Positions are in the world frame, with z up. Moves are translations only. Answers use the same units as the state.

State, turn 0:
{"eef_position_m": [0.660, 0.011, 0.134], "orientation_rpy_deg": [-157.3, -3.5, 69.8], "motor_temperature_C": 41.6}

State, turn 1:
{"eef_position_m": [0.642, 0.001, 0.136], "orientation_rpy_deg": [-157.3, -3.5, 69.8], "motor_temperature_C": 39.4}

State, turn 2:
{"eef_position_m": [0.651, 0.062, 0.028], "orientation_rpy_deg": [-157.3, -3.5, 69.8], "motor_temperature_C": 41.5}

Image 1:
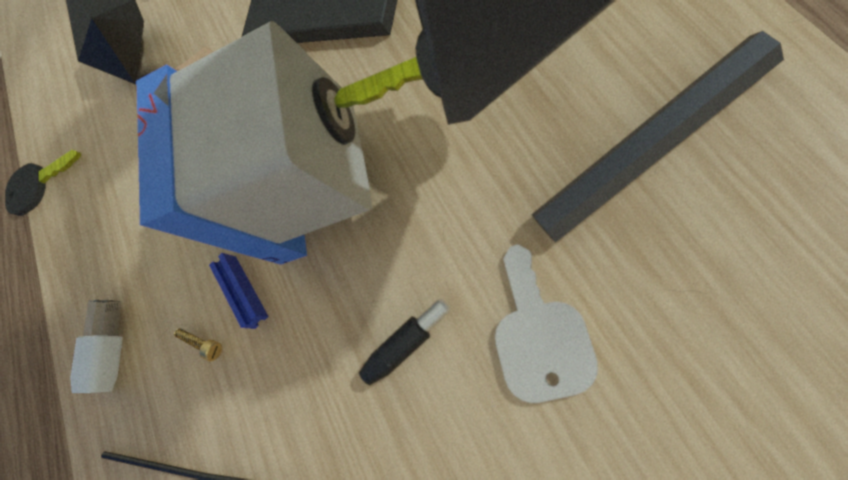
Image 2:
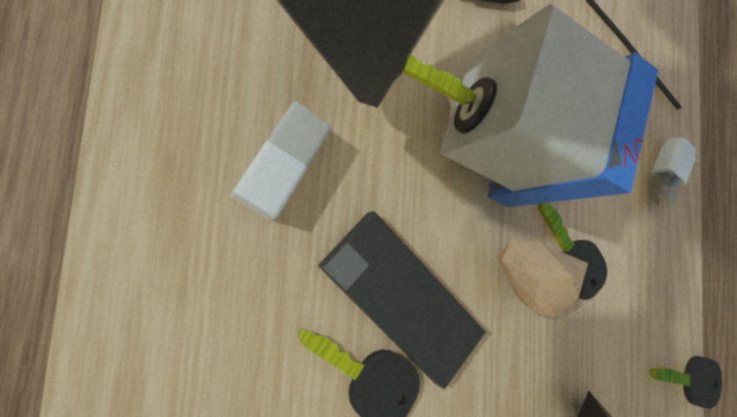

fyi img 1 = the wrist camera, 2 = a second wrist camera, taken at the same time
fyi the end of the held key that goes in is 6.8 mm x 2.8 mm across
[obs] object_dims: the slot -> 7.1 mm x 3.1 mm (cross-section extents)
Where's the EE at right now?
[0.651, 0.062, 0.028]
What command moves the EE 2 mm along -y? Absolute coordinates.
[0.651, 0.060, 0.028]
